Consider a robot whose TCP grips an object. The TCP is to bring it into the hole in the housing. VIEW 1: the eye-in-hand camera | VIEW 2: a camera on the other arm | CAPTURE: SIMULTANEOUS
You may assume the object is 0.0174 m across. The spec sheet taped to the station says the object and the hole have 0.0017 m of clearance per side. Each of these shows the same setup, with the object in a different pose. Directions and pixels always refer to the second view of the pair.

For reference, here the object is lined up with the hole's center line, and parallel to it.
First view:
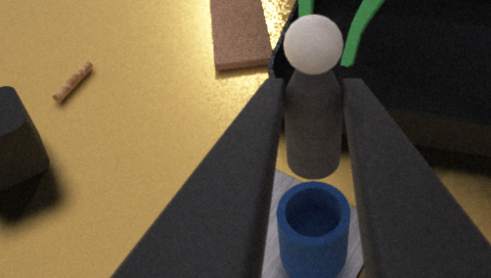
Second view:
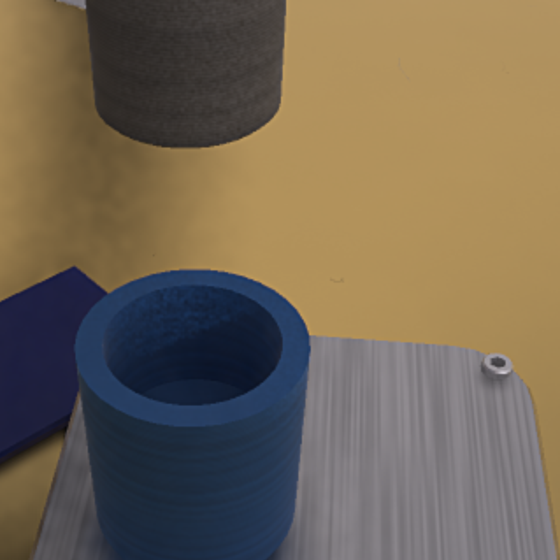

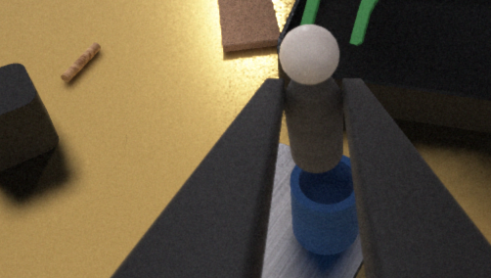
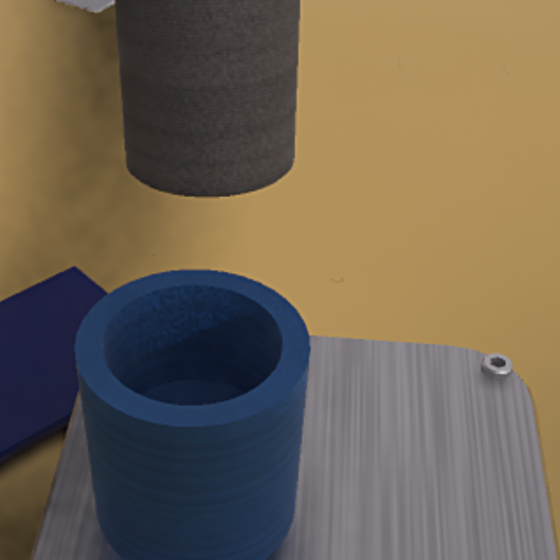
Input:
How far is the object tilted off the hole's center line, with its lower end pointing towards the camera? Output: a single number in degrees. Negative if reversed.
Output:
9

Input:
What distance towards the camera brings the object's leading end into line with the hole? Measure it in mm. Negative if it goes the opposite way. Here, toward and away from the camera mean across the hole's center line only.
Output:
4.6

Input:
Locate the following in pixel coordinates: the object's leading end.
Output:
(210, 163)

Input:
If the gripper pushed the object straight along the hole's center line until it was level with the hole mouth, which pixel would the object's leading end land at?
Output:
(210, 315)

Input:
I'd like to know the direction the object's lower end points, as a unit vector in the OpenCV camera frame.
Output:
[0.02, 0.79, 0.61]

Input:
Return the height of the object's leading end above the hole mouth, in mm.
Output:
20.5
